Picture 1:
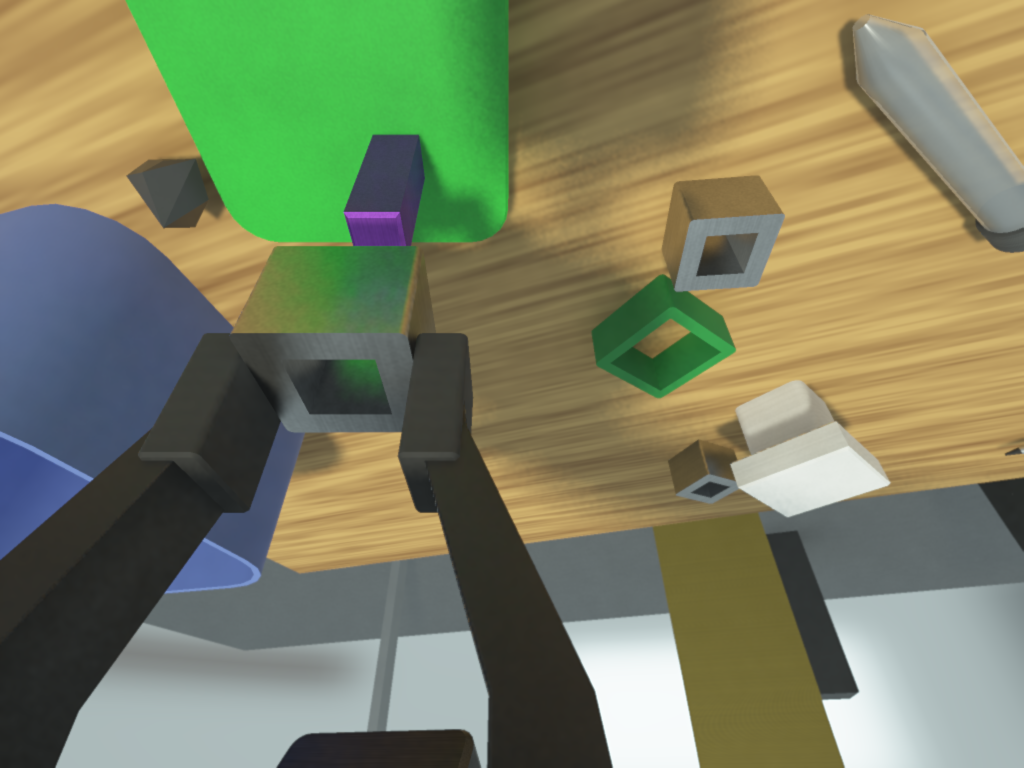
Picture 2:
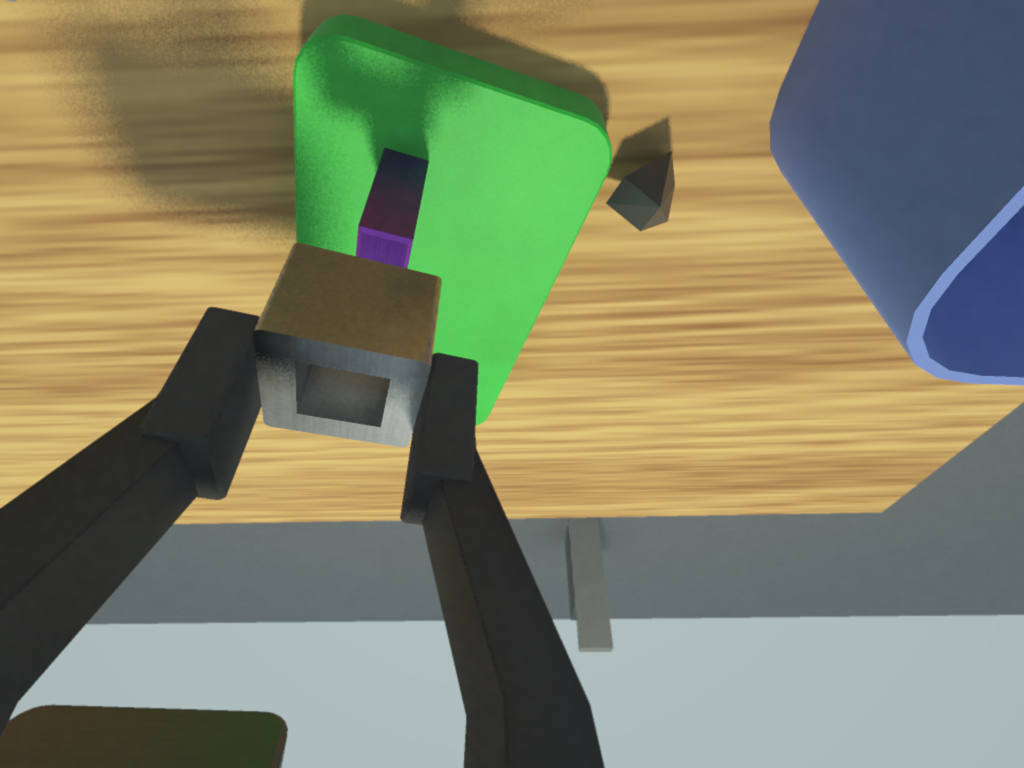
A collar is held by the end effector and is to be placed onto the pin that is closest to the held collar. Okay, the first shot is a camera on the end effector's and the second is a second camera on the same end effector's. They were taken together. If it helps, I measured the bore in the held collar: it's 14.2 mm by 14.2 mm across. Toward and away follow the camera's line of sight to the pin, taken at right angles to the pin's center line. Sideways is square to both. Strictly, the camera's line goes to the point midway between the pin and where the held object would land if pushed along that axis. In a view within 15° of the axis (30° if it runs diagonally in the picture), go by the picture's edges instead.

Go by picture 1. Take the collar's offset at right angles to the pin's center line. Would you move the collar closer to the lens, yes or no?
Yes

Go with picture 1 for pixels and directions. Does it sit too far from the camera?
Yes.

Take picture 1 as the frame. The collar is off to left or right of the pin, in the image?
Right

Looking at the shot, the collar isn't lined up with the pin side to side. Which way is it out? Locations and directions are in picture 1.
Right
